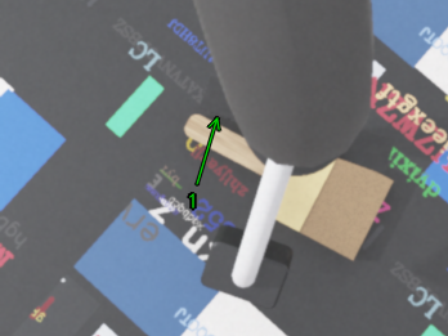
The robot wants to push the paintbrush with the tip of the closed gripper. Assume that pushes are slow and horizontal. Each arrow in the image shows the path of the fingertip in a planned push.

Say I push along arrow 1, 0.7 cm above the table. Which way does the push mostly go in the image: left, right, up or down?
up

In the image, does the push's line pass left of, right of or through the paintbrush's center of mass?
Left of it

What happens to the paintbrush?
It slides, and turns clockwise by about 15° (seen from above).
